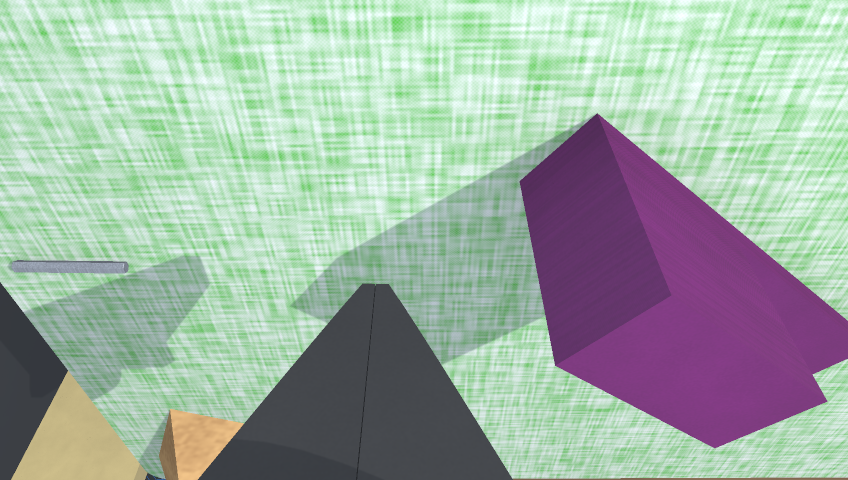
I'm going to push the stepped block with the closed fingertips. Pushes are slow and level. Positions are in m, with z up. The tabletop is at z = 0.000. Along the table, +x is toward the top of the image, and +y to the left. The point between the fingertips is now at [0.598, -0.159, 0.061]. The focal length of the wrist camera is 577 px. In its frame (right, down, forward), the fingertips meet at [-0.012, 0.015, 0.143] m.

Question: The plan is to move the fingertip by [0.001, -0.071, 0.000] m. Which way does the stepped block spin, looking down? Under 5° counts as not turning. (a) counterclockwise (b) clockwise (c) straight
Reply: b
